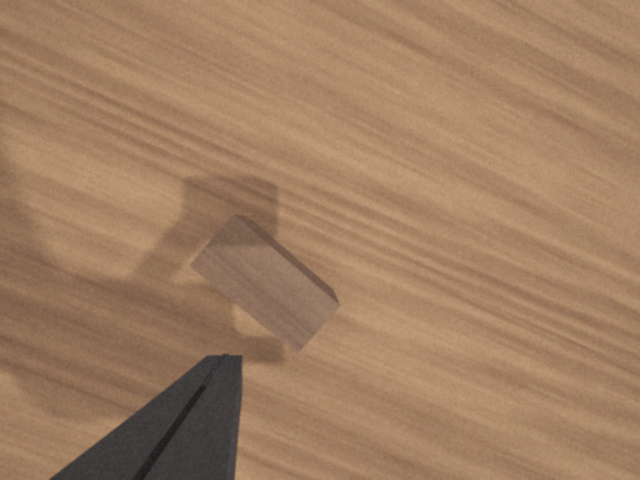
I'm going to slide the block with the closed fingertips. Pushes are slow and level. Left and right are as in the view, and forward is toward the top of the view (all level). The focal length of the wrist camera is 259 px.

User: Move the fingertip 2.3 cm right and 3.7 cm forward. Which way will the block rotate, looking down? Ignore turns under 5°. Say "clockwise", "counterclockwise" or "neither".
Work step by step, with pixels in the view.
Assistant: The push goes from (226, 372) to (281, 282).
In the view, it goes mostly up.
The center of mass is at (270, 279).
The push's line passes right of the center of mass.
Pushing up, right of the center of mass, turns it counterclockwise.
Answer: counterclockwise
